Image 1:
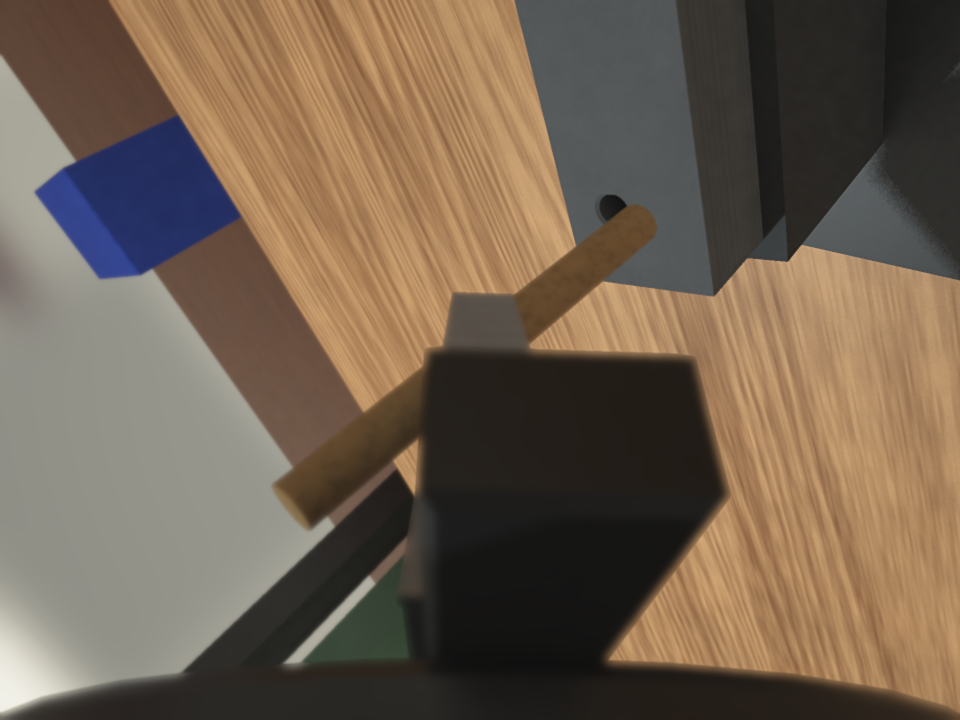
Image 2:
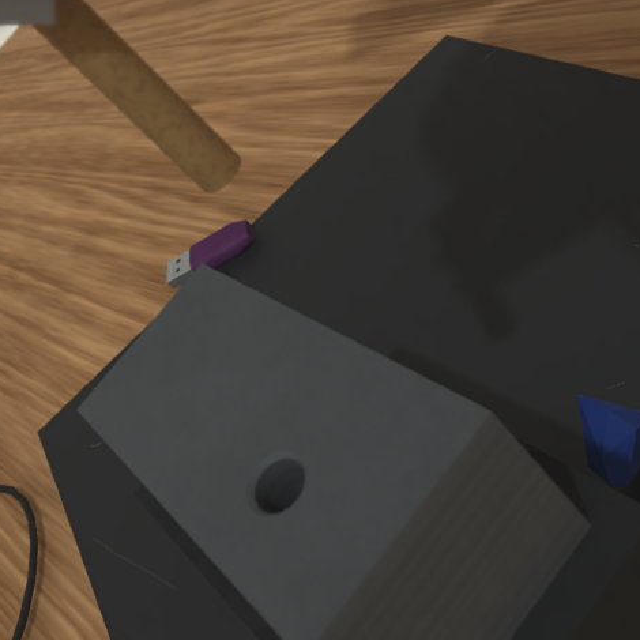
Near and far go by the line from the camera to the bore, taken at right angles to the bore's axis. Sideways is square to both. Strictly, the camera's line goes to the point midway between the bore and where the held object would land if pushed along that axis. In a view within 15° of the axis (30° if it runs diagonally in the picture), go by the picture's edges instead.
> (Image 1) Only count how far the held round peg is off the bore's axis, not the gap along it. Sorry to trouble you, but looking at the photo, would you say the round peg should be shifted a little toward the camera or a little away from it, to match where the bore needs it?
away
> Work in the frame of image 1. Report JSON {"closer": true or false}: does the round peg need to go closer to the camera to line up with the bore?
{"closer": false}
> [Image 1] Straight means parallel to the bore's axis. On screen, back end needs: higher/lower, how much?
Lower, 2°
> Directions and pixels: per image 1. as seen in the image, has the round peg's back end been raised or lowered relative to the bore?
it's been raised.
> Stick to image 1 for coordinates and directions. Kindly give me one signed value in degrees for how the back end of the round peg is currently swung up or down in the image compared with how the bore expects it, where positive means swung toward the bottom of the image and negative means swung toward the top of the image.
-2°
